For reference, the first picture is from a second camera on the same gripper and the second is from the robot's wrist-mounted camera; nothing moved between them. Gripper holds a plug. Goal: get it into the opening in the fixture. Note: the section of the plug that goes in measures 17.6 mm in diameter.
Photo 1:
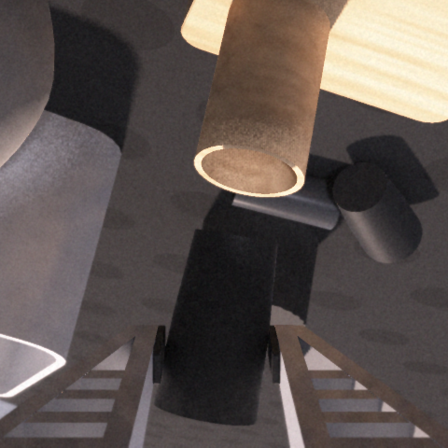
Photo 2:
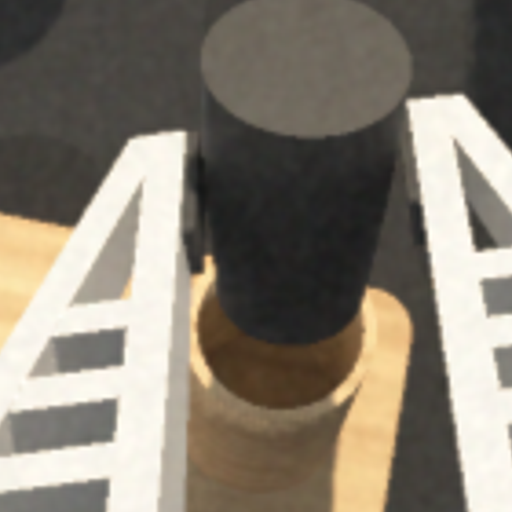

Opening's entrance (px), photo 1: (248,172)
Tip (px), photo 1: (236,236)
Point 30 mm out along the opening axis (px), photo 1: (218,326)
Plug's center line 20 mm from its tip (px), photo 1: (216,347)
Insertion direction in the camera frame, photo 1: [0.19, -0.89, 0.42]
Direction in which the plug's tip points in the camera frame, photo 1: [0.18, -0.98, 0.09]
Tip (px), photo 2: (290,285)
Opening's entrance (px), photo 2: (281,327)
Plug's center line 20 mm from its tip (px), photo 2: (300,150)
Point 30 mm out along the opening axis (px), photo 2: (306,227)
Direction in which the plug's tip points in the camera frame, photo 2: [-0.09, 0.70, 0.71]
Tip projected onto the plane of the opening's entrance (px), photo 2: (280,325)
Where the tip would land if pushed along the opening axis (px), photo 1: (249,172)
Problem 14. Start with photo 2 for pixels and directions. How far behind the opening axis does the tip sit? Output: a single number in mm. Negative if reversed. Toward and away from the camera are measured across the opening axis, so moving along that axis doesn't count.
0.2
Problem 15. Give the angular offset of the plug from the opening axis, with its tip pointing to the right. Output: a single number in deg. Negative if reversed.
6
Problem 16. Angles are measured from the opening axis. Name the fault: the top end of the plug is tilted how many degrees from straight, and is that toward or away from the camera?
19 degrees away from the camera
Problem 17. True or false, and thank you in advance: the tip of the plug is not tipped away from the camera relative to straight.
True
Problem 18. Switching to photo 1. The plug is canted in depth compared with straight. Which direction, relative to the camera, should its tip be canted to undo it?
Away from the camera
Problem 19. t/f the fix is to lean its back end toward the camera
true
